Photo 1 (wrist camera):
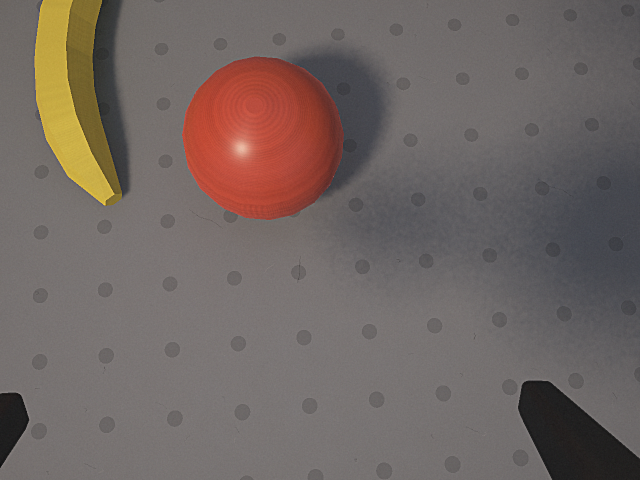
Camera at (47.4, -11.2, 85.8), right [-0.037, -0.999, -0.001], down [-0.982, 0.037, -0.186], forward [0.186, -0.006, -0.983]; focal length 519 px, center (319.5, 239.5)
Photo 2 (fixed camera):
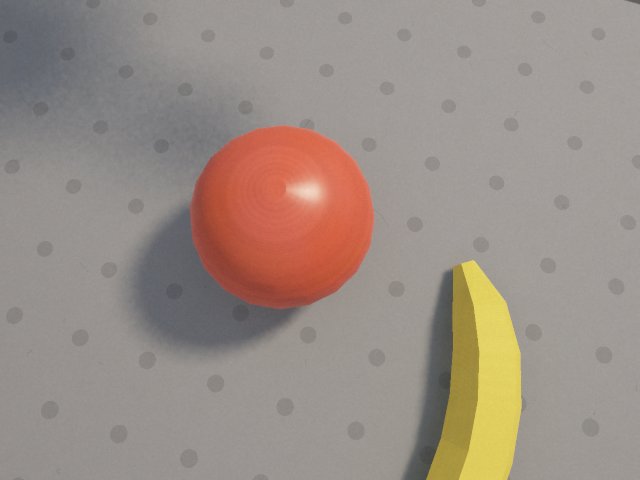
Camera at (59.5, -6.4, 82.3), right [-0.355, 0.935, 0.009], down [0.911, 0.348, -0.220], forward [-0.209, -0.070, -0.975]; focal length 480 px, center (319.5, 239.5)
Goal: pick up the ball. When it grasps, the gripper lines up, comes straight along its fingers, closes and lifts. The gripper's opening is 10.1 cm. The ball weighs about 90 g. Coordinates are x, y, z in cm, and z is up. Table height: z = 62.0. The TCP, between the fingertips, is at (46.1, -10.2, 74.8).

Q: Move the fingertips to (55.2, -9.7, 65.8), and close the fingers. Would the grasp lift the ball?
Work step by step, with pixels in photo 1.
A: Open fingertips: (151, 147) and (399, 141)
Their height above the table: 3.8 cm
Way in: clear.
The fingers overlap it by 2.7 cm from their tips.
Width at the pads: 6.3 cm
Once gripped, the pads press on it about 15° from head-on.
Weight: about 90 g
Center of mass: (264, 140)
The pads can hold that.
Answer: Yes.

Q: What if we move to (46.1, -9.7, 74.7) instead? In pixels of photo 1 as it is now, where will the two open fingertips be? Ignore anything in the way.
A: (3, 408) and (495, 397)

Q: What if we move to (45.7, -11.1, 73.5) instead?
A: (94, 415) and (536, 404)

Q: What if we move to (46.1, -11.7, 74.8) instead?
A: (96, 405) and (590, 393)

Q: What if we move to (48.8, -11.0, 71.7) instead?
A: (125, 289) and (495, 281)

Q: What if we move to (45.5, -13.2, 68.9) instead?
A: (222, 401) and (544, 393)
